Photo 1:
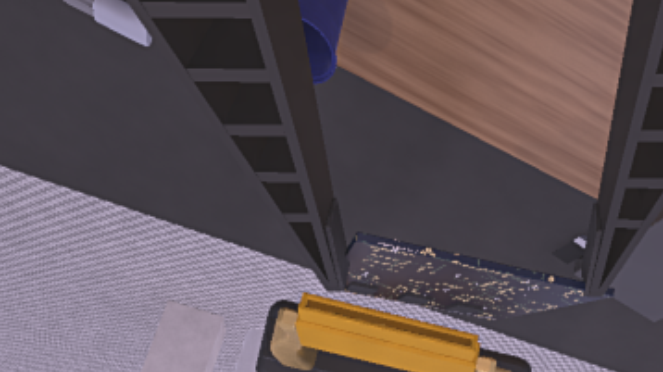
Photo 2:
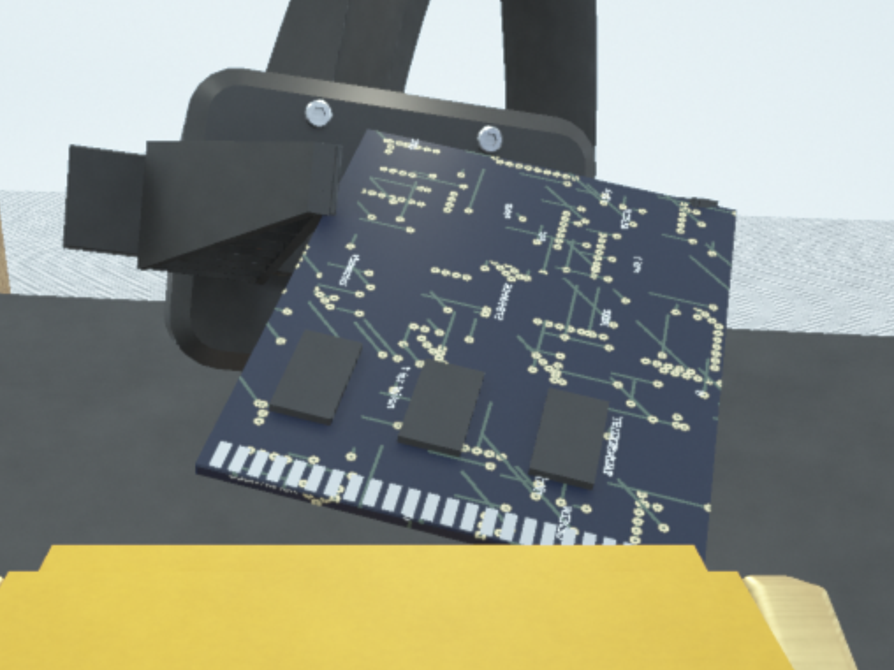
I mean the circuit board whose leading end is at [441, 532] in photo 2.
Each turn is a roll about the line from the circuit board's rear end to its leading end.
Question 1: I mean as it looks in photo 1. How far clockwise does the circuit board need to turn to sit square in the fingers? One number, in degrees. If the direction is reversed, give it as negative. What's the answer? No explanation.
-7
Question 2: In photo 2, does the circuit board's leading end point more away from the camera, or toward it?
toward
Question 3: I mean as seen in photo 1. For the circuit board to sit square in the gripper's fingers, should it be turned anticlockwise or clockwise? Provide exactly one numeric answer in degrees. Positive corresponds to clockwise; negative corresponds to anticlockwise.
-7
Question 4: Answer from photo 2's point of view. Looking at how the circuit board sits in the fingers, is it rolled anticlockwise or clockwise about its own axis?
anticlockwise
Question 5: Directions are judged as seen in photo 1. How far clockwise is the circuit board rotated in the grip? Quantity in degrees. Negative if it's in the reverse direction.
7
